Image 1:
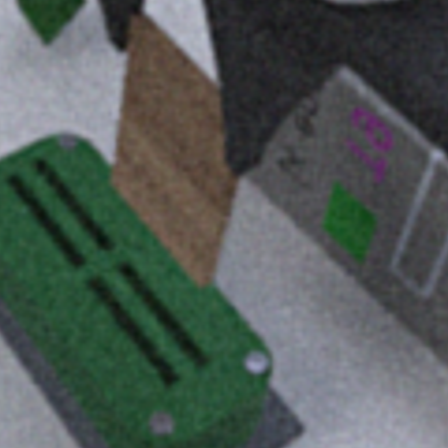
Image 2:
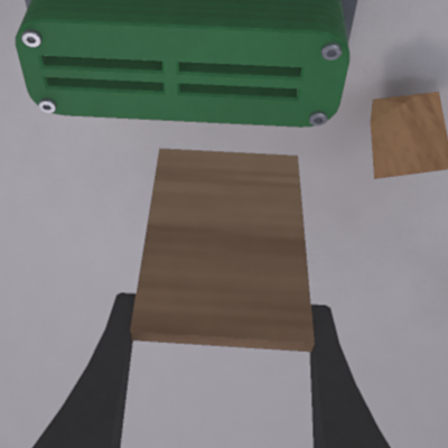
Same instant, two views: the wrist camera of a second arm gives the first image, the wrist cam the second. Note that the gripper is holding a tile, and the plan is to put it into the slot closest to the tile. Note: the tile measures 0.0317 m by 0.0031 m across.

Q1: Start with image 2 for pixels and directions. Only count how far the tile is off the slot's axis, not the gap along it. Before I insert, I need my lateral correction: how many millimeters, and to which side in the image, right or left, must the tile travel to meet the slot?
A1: 2 mm, right
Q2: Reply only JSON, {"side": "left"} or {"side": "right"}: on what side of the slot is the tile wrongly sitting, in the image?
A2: {"side": "left"}
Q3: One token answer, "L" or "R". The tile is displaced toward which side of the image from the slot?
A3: L
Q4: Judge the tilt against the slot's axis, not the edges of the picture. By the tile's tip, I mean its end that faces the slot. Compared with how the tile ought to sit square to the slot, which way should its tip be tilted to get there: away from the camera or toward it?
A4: Toward it
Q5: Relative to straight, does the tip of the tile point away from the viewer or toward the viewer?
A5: away
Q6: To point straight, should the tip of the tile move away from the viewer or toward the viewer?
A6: toward
